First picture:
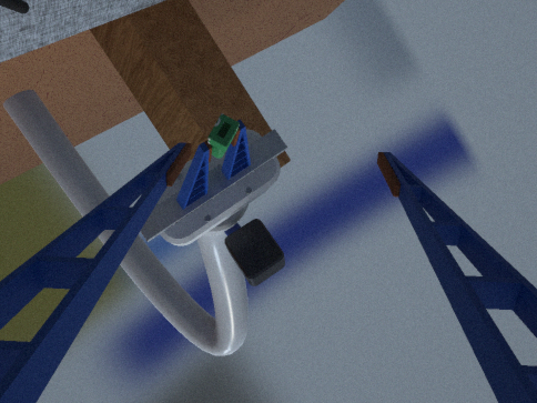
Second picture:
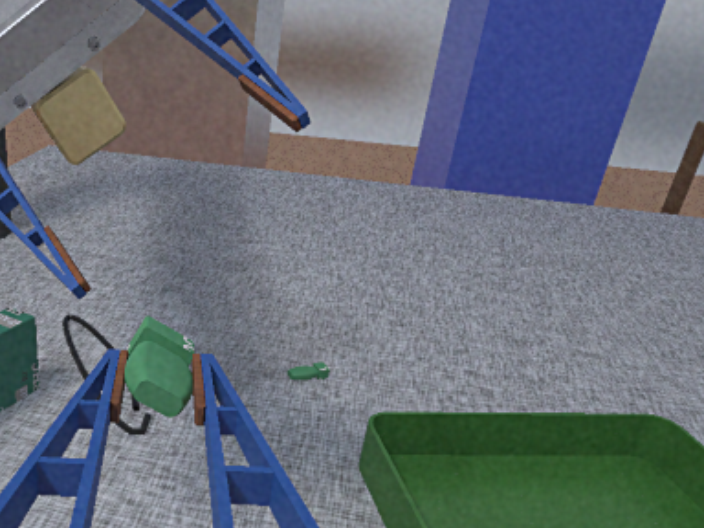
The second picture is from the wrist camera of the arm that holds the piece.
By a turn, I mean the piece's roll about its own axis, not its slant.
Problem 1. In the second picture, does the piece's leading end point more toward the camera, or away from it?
Away

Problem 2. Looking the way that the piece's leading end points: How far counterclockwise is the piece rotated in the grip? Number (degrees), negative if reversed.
-28
